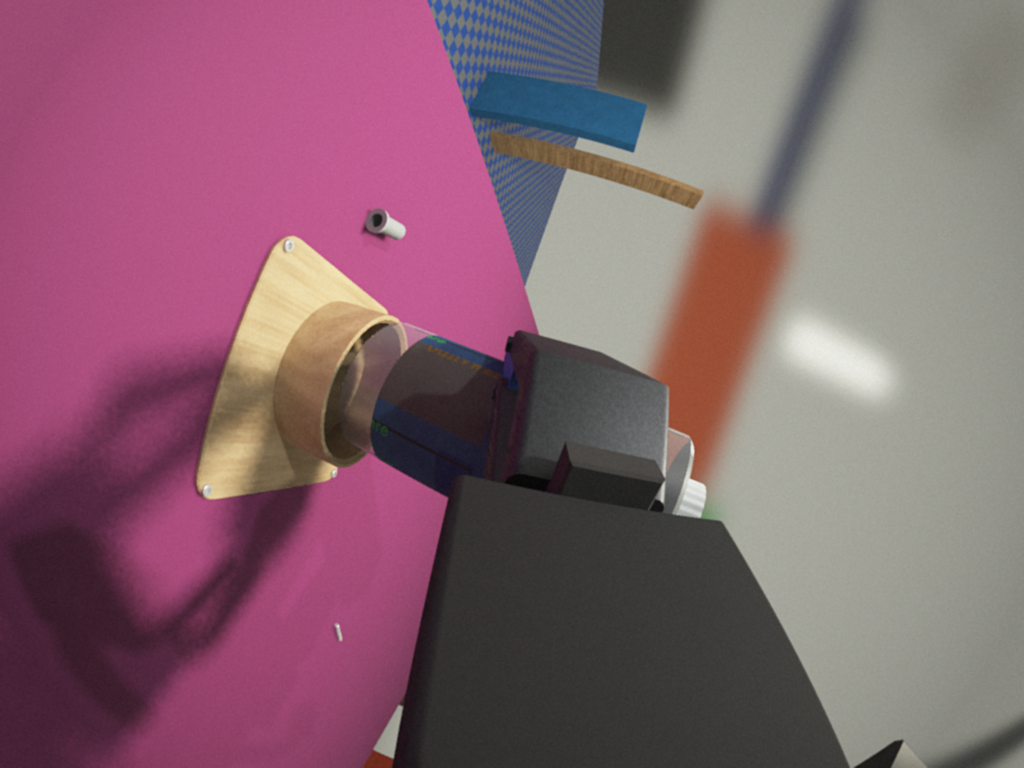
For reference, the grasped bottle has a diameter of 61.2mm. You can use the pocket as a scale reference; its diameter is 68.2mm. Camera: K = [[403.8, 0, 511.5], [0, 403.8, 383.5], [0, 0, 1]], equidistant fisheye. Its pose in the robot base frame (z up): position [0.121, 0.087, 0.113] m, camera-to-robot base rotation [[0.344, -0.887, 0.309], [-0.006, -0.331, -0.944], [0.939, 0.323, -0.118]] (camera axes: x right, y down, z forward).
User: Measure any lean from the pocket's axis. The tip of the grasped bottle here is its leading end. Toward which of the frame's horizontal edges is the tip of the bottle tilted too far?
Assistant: Toward the top edge
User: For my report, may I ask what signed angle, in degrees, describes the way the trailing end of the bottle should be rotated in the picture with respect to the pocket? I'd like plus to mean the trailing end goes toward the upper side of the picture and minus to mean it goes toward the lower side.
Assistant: +4°
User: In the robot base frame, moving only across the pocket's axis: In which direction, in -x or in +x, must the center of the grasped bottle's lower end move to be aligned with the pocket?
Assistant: -x
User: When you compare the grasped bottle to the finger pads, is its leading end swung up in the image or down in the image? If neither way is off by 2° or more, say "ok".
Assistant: ok
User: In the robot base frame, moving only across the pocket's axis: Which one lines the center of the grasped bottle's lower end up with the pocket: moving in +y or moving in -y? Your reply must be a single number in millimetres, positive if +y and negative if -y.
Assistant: -3
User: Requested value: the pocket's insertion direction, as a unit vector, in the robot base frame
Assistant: [0.00, 0.00, -1.00]
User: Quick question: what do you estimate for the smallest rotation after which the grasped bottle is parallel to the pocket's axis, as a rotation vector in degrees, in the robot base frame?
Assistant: [7, 6, 0]
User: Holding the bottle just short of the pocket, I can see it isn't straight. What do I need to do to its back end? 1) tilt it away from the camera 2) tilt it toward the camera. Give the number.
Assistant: 1
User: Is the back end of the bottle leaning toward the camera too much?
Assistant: Yes
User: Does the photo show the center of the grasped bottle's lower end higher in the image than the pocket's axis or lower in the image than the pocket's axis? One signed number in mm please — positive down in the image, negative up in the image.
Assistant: -6
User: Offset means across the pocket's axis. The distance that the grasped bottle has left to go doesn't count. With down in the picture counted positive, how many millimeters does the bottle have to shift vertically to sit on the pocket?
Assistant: 6 mm
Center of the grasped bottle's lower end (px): [381, 384]
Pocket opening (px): [369, 393]
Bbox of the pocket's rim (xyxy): [327, 324, 404, 460]
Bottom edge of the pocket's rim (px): [346, 461]
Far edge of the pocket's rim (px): [394, 402]
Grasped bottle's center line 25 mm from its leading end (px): [424, 405]
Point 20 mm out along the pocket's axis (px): [406, 408]
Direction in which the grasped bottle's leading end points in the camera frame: [-0.89, -0.37, 0.27]
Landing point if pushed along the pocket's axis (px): [373, 381]
